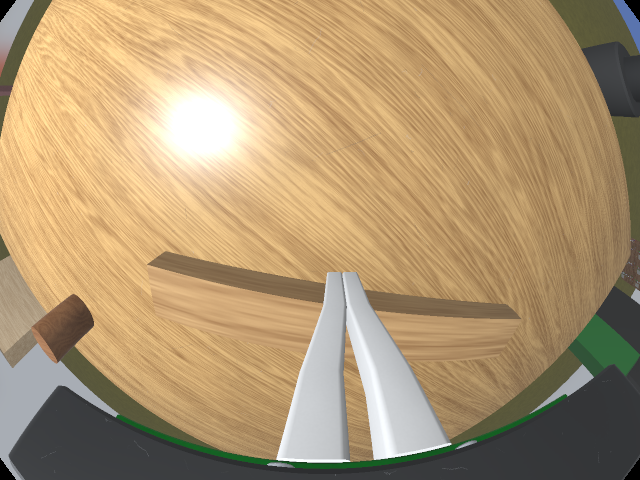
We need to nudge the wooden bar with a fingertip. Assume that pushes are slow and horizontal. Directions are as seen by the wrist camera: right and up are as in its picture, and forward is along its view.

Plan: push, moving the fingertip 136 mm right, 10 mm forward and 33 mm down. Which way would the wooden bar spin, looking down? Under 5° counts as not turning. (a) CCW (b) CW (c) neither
c

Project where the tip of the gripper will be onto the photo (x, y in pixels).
(513, 312)

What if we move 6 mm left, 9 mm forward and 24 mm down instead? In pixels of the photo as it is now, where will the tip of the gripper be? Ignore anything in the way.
(329, 320)

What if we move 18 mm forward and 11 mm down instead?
(339, 294)

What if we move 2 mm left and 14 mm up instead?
(338, 255)
